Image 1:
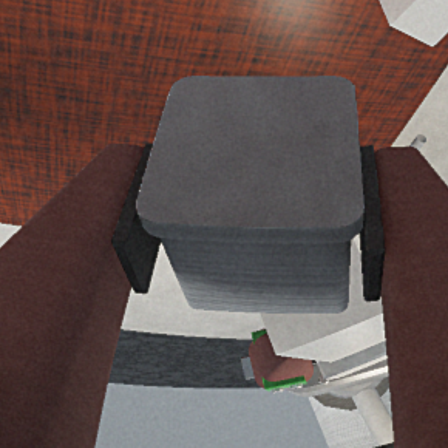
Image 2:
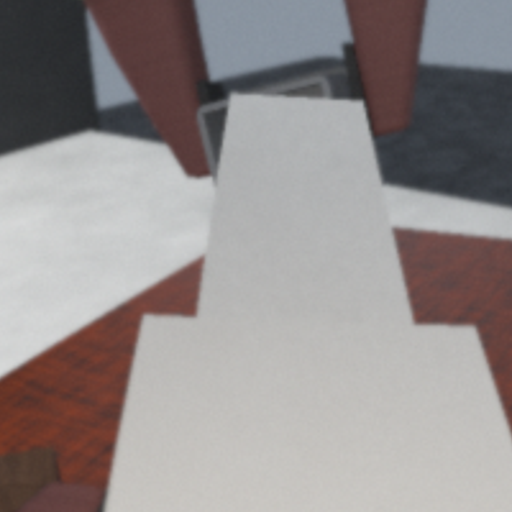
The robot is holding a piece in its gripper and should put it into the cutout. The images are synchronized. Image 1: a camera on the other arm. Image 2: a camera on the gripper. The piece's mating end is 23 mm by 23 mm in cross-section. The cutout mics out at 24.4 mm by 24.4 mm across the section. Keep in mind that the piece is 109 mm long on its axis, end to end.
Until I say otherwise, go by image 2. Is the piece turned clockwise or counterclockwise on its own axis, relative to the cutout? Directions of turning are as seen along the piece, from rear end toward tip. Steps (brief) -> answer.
Across its tip, its midline runs from (228, 154) to (356, 161)
Matched to the cutout, that would run from (231, 175) to (354, 141)
So it's rolled about 20° clockwise
Final answer: Clockwise
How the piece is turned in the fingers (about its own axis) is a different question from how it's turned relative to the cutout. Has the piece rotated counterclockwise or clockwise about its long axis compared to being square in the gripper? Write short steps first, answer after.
Across its tip, its midline runs from (228, 154) to (356, 161)
Square in the fingers, that would run from (228, 162) to (356, 154)
So it's rolled about 7° clockwise
Final answer: Clockwise
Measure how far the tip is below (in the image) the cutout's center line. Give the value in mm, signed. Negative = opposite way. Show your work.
Tip at (292, 158), cutout at (275, 159)
Gap along the axis ≈ 13.1 mm
Pushed straight in, it lands at (307, 150)
Its miss has a component of 8.7 px toward the top of the picture
Scale that way ≈ 5.17 px/mm
Offset = 8.7 / 5.17 = 1.7 mm
Final answer: -1.7
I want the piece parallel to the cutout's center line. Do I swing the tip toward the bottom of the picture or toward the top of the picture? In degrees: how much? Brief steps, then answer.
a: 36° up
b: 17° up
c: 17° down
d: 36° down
Tip at (292, 158)
50 mm back along its center line: (296, 310)
If it were straight, that would be at (205, 203)
The difference has a component of 112.3 px toward the bottom of the picture
At about 7.69 px/mm, that's 112.3 / 7.69 = 14.6 mm
Its rear end leans asin(14.6 / 50) = 17° that way, so its tip points toward the top of the picture
Final answer: c
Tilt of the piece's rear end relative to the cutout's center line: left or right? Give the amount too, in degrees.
Right, 12°
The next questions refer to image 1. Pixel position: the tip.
(309, 282)
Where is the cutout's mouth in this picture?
(270, 247)
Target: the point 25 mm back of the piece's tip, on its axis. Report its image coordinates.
(328, 298)
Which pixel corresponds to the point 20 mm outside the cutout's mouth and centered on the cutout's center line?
(278, 296)
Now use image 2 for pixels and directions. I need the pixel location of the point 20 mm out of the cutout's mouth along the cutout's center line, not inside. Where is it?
(248, 172)
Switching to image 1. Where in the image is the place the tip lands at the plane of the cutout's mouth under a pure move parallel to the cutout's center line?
(306, 248)
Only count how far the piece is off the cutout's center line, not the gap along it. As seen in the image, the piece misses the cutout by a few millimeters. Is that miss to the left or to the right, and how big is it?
To the right, 6.5 mm
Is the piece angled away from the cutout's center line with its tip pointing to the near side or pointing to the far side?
Near side
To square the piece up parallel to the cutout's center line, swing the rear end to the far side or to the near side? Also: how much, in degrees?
Near side, 18°
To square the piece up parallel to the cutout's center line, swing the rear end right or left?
Left
